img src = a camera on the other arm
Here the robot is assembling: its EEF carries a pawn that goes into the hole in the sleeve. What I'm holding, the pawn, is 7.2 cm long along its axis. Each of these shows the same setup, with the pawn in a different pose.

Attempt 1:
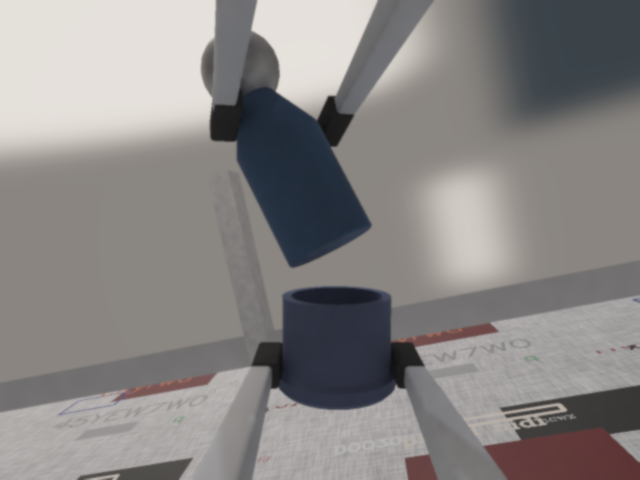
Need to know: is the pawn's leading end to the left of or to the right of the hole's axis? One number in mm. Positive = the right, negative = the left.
-1.5

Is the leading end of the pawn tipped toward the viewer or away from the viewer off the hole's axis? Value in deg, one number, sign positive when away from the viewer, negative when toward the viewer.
-11.0

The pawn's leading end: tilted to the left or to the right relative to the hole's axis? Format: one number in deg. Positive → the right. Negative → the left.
27.2

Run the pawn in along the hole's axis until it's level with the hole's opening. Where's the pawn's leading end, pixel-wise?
(331, 296)

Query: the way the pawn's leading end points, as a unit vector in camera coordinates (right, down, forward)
[0.45, 0.88, -0.12]

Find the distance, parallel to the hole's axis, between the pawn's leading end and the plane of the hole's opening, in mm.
14.1 mm

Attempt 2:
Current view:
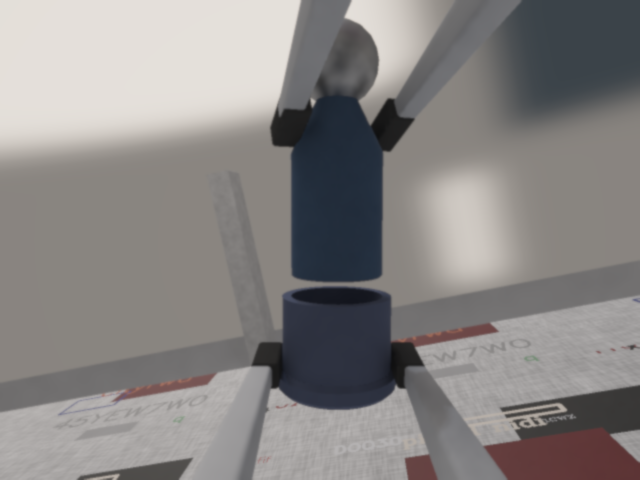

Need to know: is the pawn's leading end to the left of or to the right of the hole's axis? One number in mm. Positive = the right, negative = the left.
0.0

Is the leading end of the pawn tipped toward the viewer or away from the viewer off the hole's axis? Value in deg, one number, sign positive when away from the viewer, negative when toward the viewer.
0.0

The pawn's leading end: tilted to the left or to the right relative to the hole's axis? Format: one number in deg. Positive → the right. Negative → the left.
0.0

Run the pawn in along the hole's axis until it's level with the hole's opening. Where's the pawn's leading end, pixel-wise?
(336, 295)

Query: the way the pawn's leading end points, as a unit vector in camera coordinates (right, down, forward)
[0.00, 1.00, 0.07]

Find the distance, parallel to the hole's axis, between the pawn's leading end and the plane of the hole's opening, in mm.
5.8 mm

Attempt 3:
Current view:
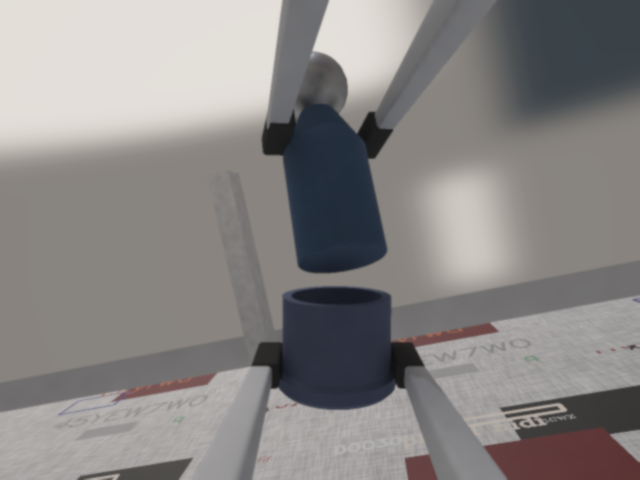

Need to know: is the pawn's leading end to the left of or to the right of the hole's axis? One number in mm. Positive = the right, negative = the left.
1.8

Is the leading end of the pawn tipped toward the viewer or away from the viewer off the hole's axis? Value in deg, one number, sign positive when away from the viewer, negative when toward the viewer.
-23.2

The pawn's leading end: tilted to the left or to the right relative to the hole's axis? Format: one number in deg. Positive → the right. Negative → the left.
9.6

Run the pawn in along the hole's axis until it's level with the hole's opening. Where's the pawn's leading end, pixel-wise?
(342, 295)

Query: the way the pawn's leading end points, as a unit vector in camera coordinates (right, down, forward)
[0.15, 0.93, -0.33]

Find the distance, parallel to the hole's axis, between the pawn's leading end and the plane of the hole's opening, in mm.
10.3 mm

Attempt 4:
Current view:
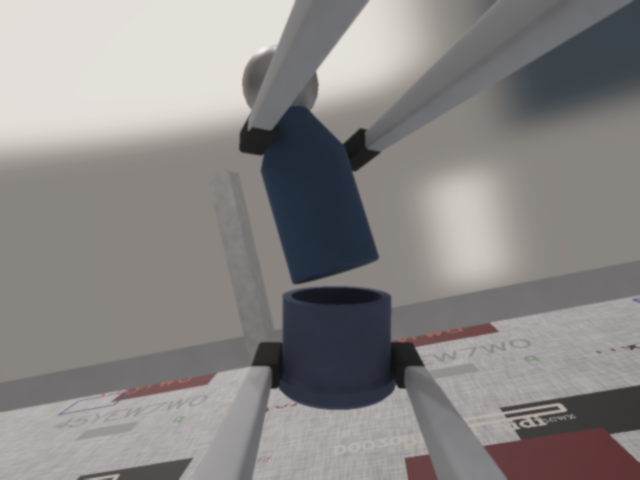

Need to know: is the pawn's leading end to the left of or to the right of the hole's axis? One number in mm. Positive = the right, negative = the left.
-0.1

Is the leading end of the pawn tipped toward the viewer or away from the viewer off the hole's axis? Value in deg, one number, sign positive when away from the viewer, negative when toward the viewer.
-11.6

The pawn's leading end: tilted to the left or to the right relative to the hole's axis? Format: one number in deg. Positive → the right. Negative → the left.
16.8

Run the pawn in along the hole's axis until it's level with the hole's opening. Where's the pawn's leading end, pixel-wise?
(336, 295)

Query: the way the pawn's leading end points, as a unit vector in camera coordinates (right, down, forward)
[0.28, 0.95, -0.14]

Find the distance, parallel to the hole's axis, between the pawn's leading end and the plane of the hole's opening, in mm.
6.8 mm

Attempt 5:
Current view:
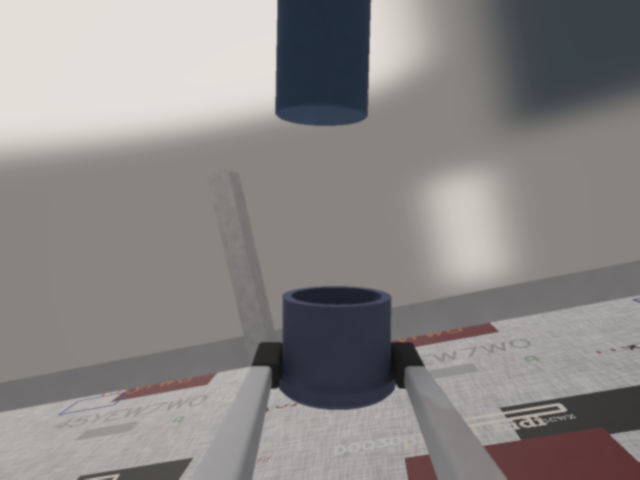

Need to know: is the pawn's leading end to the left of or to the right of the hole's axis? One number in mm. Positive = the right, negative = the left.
-4.4

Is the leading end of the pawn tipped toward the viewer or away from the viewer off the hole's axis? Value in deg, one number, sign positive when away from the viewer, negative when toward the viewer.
-1.2

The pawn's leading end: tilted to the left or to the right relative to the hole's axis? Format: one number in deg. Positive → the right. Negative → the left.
-1.4

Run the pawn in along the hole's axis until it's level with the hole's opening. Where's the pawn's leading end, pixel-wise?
(321, 295)

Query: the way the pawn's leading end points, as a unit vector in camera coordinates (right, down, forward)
[-0.02, 1.00, 0.05]

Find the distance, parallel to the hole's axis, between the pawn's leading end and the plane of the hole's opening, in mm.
51.2 mm

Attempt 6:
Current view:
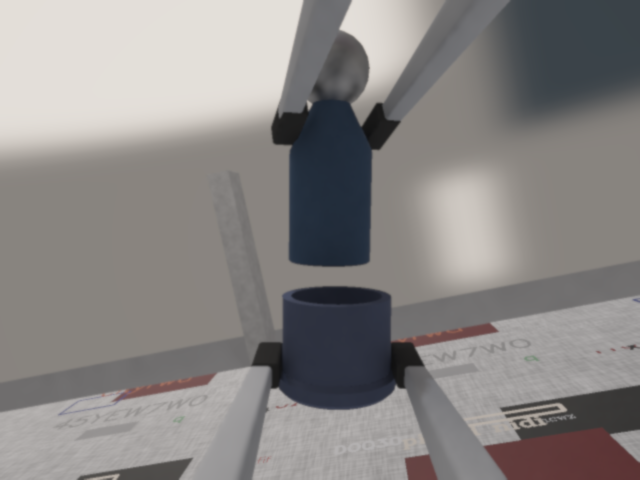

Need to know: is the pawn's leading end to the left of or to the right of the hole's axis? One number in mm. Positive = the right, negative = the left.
-2.2

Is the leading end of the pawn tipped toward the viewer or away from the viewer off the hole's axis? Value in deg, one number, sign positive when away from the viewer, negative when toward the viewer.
1.0

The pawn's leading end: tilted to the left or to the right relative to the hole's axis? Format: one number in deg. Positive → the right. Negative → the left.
-0.7

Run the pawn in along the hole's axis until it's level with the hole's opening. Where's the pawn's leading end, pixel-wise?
(329, 286)

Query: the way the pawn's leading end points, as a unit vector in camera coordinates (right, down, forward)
[-0.01, 1.00, 0.09]

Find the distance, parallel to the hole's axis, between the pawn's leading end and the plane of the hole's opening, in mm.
8.2 mm

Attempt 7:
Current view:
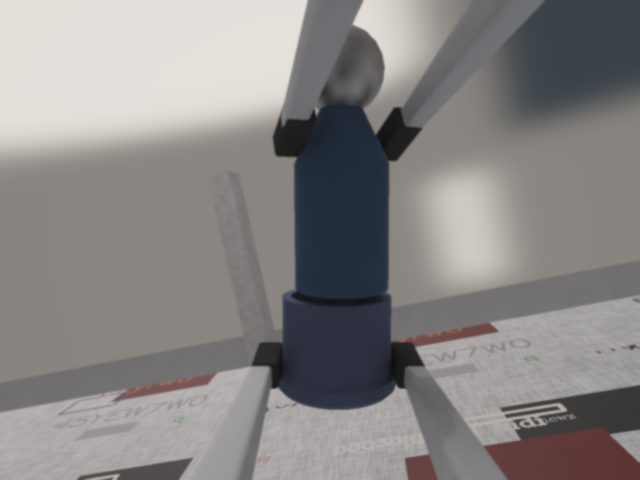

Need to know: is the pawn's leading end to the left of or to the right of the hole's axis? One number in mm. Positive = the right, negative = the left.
1.5

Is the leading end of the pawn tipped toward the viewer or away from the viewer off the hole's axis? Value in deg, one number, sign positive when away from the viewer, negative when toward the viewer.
0.8

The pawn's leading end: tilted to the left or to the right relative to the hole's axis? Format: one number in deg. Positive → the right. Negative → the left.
0.3

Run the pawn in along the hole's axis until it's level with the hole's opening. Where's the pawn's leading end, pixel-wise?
(341, 297)

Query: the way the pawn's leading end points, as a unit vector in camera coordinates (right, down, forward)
[0.01, 1.00, 0.08]

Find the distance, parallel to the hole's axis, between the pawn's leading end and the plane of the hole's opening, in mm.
2.4 mm

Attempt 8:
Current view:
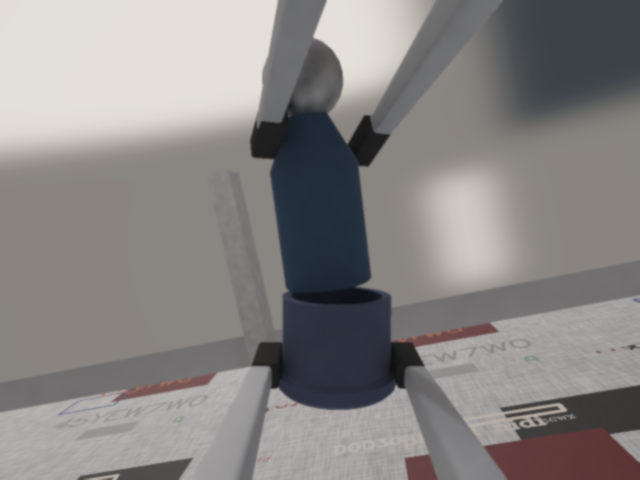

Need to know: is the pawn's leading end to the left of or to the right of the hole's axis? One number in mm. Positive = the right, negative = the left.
-2.4

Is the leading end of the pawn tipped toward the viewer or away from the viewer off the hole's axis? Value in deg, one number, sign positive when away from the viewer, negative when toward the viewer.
2.8

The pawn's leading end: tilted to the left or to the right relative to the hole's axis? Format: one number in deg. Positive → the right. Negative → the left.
7.2

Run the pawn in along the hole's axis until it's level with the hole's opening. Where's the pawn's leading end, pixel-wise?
(328, 291)

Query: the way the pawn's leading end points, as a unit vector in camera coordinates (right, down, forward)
[0.13, 0.99, 0.11]

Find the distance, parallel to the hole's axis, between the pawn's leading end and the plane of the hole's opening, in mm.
2.7 mm
